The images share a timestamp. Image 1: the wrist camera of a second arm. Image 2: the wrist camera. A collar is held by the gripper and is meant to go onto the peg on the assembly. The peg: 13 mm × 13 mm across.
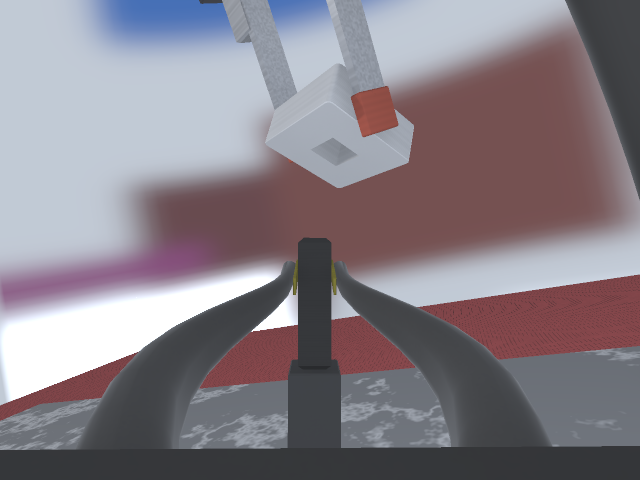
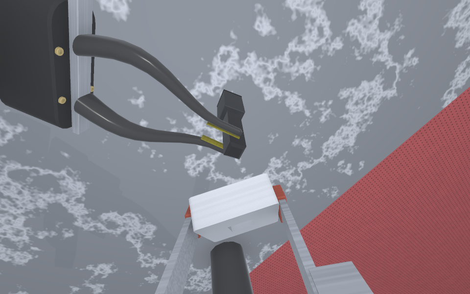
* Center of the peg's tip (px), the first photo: [314, 238]
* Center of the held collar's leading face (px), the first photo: [334, 152]
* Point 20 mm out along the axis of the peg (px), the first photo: [314, 189]
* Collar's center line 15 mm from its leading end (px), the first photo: [341, 123]
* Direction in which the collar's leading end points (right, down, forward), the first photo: [-0.21, 0.92, -0.34]
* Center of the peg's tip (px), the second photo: [235, 152]
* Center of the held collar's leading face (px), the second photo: [234, 197]
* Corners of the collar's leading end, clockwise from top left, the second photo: [187, 198], [267, 171], [268, 197], [209, 216]
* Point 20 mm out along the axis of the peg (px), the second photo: [237, 171]
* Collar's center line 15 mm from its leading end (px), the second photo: [241, 222]
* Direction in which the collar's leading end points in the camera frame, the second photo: [-0.27, -0.80, 0.53]
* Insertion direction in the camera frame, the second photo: [-0.08, -0.60, 0.79]
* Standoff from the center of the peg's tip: 35.1 mm
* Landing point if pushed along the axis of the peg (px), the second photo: [231, 160]
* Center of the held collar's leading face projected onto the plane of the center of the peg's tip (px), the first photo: [334, 238]
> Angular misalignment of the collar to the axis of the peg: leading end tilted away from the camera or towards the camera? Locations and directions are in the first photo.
Towards
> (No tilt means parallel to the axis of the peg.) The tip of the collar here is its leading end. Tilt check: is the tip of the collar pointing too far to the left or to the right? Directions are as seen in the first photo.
left
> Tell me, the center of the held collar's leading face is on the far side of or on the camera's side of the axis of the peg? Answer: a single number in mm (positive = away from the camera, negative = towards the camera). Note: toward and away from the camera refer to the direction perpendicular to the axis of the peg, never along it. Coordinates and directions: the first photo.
+0.5
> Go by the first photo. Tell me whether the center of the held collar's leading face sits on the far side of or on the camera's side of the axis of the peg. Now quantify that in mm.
Far side, 0.5 mm
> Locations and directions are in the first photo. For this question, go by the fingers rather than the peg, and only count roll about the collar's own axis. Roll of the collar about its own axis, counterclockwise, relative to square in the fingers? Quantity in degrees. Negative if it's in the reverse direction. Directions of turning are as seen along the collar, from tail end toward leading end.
0
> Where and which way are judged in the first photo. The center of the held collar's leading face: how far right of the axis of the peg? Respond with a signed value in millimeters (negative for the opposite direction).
+8.0
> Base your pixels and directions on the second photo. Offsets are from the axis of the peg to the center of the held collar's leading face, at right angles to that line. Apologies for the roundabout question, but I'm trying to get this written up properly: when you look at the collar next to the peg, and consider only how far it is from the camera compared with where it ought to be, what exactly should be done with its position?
Move it closer to the camera
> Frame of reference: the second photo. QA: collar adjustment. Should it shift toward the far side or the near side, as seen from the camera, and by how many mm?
Near side, 7.3 mm
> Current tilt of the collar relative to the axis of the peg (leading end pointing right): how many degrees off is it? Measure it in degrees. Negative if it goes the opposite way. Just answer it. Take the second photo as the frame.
-10
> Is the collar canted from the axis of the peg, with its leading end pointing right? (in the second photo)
No
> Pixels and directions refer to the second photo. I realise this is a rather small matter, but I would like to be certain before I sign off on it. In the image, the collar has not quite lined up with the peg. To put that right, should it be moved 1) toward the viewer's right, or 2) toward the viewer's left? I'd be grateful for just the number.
1
